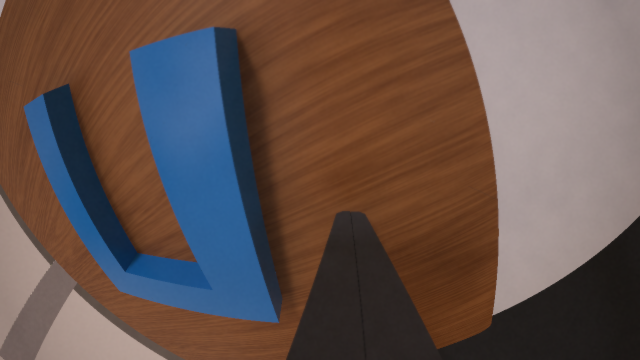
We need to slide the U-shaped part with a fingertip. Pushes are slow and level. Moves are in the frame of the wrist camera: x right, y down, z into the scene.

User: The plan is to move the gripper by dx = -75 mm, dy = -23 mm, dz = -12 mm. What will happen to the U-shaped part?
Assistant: It slides, and turns counterclockwise by about 20° (seen from above).

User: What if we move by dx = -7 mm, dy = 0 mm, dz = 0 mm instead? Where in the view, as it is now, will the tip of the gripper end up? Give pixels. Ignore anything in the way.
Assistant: (332, 214)
